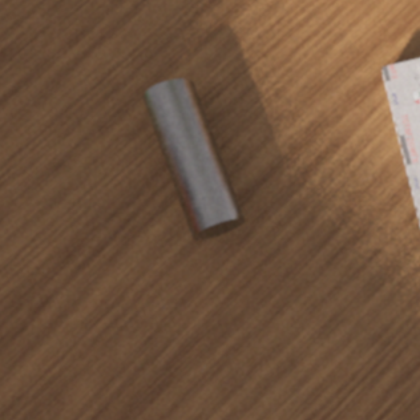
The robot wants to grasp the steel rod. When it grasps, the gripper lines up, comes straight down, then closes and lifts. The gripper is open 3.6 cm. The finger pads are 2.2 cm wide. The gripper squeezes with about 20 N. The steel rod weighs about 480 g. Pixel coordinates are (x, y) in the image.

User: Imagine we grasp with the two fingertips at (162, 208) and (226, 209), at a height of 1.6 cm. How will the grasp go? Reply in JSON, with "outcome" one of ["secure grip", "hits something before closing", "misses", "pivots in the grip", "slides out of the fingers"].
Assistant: {"outcome": "hits something before closing"}
